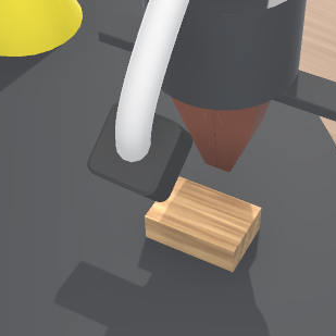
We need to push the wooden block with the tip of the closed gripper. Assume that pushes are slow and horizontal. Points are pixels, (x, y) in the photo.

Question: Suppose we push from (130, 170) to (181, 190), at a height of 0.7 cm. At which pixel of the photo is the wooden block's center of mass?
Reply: (203, 222)

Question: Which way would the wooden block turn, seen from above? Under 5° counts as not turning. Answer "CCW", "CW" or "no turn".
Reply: CW
